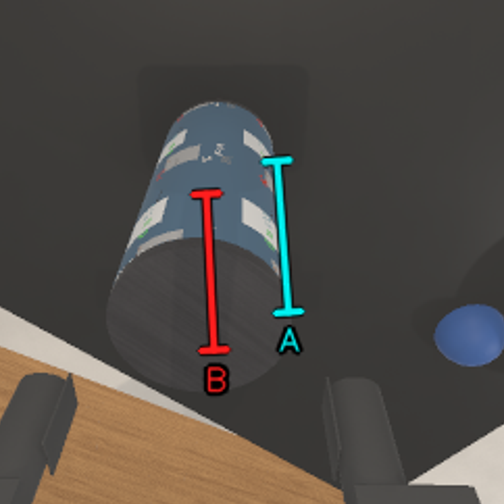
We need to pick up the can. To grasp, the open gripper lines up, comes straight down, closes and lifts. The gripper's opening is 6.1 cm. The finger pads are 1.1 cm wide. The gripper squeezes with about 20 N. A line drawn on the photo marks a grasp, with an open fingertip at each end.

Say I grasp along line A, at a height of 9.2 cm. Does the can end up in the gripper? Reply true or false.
false
